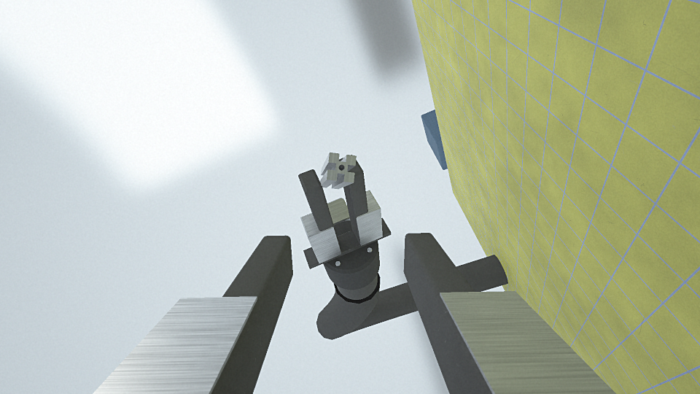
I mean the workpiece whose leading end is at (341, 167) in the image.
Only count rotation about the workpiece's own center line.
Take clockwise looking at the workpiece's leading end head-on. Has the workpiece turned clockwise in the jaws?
Yes

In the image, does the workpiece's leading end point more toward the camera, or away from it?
Toward
